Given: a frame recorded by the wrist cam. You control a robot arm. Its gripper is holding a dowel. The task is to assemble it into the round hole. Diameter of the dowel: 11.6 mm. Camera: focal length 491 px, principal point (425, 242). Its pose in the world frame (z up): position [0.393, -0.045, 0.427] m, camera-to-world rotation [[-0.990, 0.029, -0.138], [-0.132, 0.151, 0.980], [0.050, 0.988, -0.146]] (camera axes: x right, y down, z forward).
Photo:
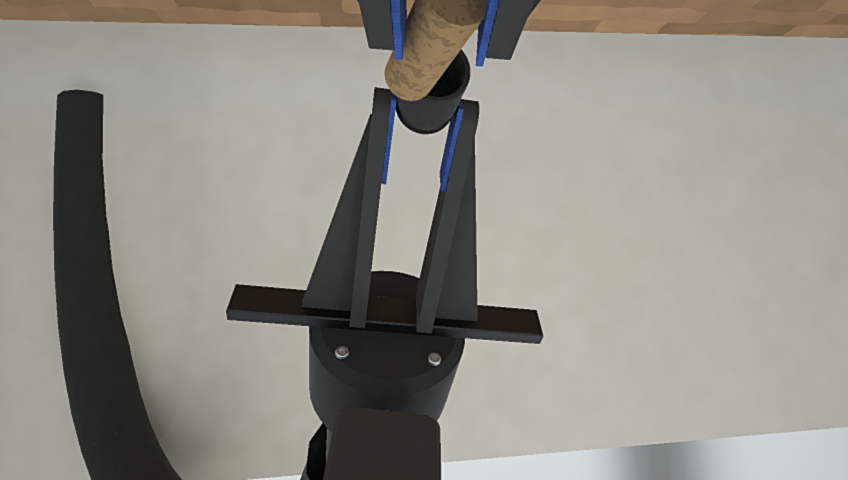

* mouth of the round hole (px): (436, 68)
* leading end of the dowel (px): (409, 76)
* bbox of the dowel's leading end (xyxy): [384, 51, 433, 100]
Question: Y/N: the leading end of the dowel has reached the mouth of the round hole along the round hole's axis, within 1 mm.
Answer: yes
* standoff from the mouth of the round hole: 1.0 mm
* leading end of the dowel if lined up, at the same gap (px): (437, 66)
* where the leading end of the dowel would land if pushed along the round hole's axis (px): (408, 78)
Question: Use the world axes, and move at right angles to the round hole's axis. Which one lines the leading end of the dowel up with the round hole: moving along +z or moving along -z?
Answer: -z
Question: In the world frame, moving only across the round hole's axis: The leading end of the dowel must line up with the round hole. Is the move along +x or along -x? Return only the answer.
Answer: -x
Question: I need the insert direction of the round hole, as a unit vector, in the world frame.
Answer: [0.00, 1.00, -0.02]
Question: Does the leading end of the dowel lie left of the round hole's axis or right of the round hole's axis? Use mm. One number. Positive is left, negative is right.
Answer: 5.8
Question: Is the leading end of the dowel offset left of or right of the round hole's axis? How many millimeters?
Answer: left, 5.8 mm
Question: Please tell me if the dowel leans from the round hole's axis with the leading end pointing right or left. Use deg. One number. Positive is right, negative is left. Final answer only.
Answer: -8
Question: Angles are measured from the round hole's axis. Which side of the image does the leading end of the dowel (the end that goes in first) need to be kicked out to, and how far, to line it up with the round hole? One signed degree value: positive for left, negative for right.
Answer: -8°
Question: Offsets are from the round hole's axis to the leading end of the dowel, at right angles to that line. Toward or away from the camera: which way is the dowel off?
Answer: Toward the camera
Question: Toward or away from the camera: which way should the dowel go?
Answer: Away from the camera
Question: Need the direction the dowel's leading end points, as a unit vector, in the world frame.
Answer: [0.13, 0.99, -0.09]
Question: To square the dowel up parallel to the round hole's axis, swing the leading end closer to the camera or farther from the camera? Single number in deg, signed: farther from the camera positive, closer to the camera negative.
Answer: -1
